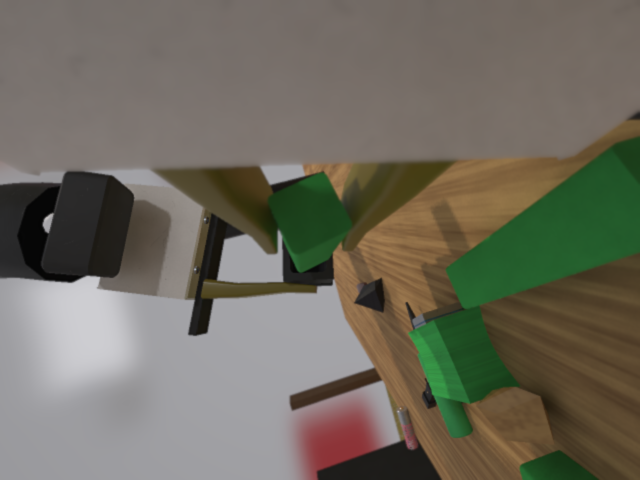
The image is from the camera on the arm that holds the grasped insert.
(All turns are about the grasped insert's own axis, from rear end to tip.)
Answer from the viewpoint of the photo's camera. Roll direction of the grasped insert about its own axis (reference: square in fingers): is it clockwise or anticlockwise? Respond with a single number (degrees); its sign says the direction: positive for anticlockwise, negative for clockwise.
24
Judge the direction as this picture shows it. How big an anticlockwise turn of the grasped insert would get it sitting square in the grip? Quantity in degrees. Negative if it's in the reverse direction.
-24
